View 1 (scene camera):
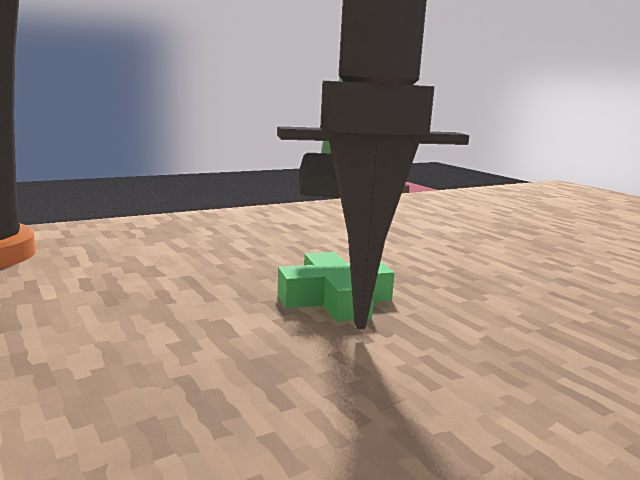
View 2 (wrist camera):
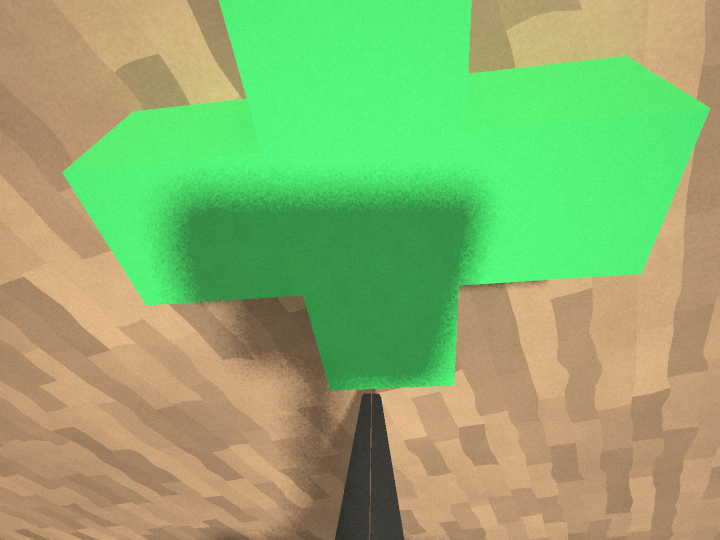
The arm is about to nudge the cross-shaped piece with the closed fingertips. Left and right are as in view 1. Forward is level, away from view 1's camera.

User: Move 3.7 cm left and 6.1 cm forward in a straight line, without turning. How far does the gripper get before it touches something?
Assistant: About 2.4 cm
